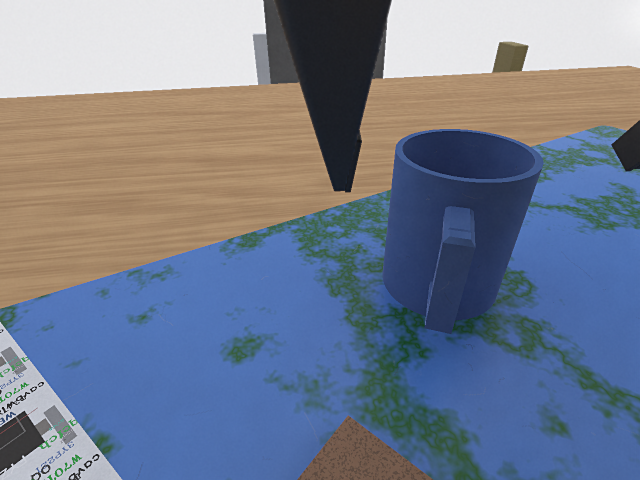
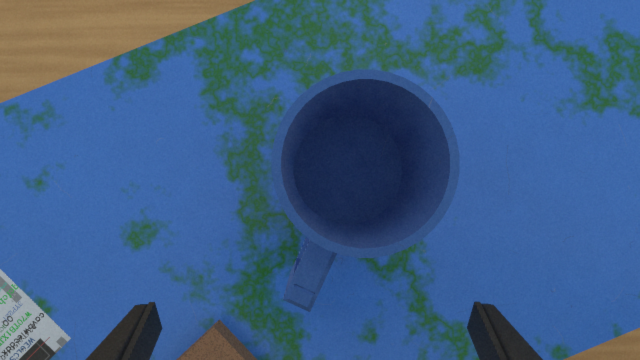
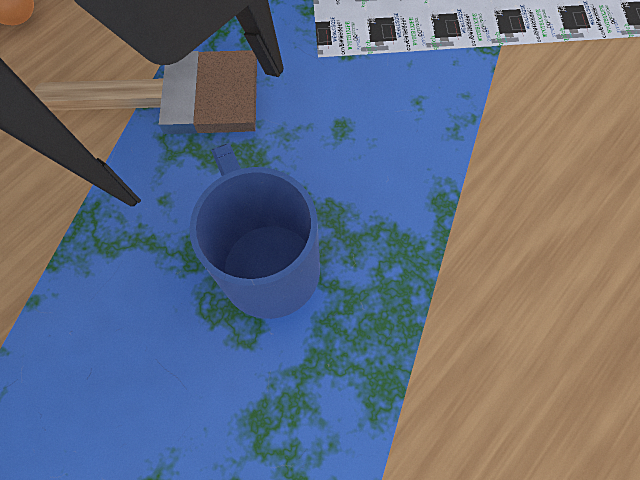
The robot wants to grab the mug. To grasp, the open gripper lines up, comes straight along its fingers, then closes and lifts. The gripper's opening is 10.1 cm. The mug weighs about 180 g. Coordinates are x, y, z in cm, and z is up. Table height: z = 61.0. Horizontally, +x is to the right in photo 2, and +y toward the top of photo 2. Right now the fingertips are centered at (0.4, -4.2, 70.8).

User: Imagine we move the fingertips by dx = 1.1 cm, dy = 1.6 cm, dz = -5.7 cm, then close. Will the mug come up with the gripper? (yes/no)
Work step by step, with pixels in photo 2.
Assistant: Open fingertips: (230, 239) and (444, 239)
Their height above the table: 4.1 cm
Way in: clear.
The fingers overlap it by 3.7 cm from their tips.
Width at the pads: 4.4 cm
Once gripped, the pads press on it head-on.
Weight: about 180 g
Center of mass: (347, 179)
The pads can hold that.
Answer: yes

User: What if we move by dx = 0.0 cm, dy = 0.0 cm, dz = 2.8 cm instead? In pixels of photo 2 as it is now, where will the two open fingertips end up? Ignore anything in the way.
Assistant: (115, 352) and (512, 351)

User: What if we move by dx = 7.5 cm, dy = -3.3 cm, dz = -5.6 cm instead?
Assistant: (367, 343) and (580, 342)
